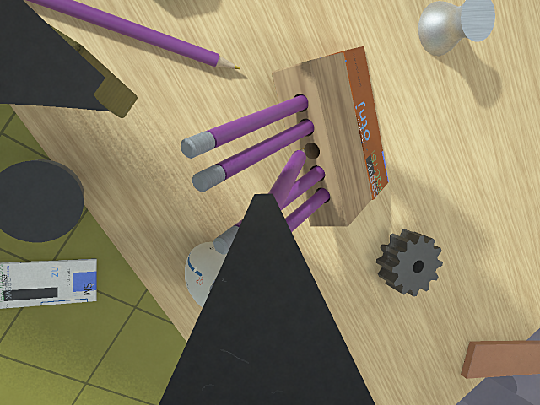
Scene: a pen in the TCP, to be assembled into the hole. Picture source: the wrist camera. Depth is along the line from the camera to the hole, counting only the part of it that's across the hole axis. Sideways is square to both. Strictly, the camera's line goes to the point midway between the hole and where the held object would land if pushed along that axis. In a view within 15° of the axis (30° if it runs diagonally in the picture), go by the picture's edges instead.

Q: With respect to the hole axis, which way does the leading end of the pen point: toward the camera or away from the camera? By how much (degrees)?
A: Away, 16.2 degrees
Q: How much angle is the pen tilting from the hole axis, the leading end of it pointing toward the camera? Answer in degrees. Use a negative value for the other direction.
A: -16.2
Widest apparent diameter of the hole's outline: 18 px
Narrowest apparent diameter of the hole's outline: 15 px
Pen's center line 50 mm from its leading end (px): x=283, y=185
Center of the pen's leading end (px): x=303, y=149
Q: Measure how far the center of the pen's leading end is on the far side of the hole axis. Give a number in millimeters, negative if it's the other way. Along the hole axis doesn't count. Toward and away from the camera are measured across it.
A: 1.1
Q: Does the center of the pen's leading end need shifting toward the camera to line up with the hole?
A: Yes
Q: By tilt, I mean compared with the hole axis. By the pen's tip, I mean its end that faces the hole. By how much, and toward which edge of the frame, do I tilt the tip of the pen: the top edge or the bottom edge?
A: 9.7° toward the bottom edge
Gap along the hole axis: 4.3 mm
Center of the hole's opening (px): x=311, y=151
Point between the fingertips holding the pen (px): x=263, y=215
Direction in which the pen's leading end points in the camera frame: [0.23, -0.40, 0.89]
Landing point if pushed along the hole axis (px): x=307, y=146
